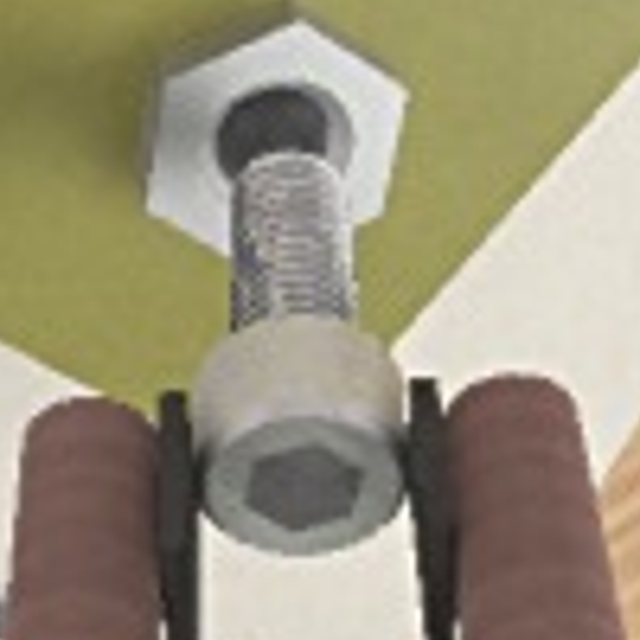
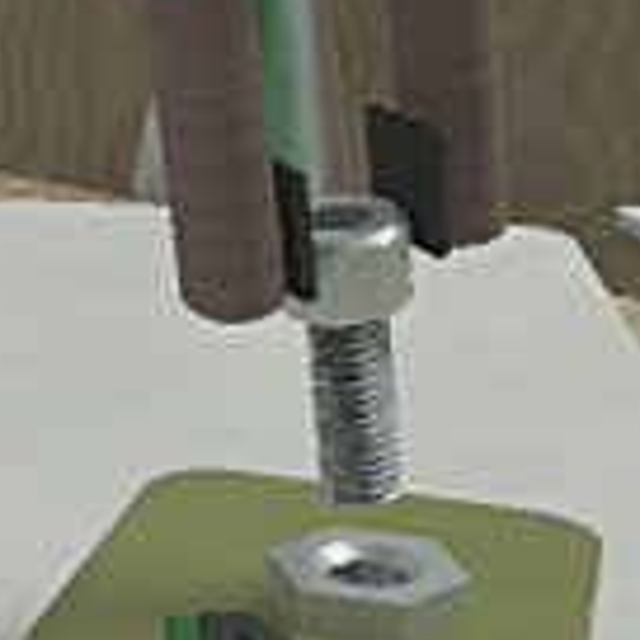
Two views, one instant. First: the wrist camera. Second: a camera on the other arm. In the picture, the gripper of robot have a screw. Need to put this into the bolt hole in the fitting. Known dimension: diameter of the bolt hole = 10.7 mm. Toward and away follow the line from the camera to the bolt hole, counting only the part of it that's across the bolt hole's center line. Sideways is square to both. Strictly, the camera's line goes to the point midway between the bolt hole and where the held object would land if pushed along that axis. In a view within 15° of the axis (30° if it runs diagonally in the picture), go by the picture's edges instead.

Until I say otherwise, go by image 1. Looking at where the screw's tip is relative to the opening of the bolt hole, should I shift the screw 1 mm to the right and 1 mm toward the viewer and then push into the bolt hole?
Not yet. That move goes the wrong way. Swing the screw's rear end 13 deg to the right, pivoting on its tip. Move the screw 1 mm to the right and 1 mm away from the viewer. Then push it straight in.

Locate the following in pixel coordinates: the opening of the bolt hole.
(276, 150)

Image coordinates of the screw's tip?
(288, 196)

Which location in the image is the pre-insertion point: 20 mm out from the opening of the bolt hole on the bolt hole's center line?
(335, 273)

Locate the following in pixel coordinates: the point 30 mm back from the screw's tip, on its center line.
(300, 440)

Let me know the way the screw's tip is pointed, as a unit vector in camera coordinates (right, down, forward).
[-0.07, -0.58, 0.81]

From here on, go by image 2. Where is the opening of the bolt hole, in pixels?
(368, 564)

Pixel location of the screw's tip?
(361, 489)

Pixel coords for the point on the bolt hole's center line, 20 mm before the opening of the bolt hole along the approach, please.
(382, 406)

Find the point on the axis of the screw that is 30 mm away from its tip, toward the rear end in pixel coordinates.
(341, 258)

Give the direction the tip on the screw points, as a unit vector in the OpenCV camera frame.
[0.14, 0.84, 0.53]

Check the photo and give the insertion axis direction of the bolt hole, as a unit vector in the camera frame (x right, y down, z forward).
[-0.03, 0.91, 0.40]

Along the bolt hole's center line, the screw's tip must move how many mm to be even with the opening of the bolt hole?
9 mm

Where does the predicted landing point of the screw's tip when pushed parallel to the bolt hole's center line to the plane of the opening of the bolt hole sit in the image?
(355, 562)

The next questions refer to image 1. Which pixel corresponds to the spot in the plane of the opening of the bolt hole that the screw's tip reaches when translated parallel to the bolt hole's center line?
(262, 142)

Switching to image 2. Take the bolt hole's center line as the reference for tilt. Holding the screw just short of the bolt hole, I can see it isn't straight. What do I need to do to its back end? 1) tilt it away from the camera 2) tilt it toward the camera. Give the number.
1

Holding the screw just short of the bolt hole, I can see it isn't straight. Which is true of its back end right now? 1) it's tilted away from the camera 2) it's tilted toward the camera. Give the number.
2
